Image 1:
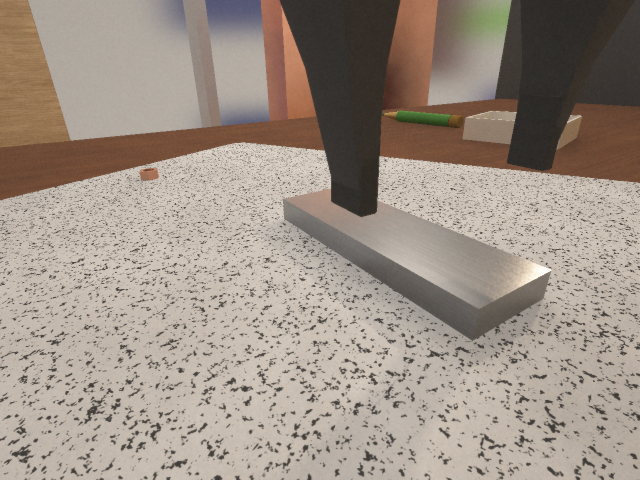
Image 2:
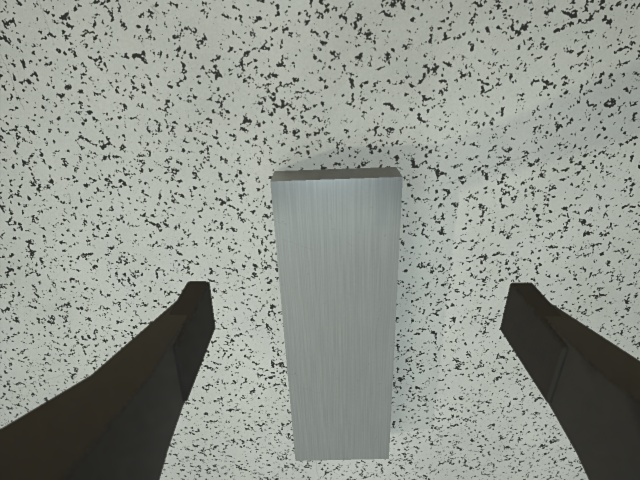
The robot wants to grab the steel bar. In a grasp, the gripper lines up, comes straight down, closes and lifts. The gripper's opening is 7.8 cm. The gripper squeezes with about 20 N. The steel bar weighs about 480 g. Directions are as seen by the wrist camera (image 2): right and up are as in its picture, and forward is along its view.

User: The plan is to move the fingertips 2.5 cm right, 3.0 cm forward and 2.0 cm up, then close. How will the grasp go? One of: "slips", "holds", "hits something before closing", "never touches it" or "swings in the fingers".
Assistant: hits something before closing
